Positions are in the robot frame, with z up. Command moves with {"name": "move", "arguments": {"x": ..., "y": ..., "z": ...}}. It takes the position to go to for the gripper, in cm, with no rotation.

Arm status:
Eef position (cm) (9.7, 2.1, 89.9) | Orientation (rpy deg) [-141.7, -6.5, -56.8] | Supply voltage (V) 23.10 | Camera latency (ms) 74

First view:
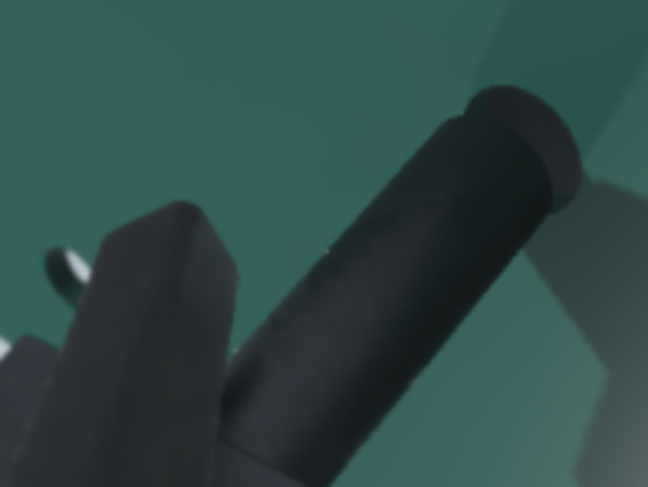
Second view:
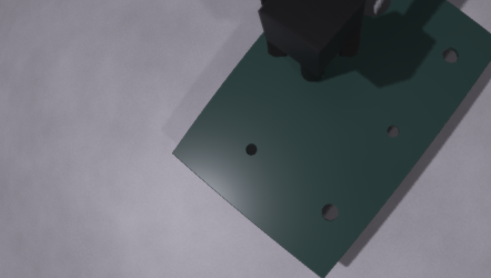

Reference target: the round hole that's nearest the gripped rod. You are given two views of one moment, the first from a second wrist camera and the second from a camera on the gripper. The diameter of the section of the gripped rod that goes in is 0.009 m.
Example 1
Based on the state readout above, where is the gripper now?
(9.7, 2.1, 89.9)
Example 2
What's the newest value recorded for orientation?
[-141.7, -6.5, -56.8]
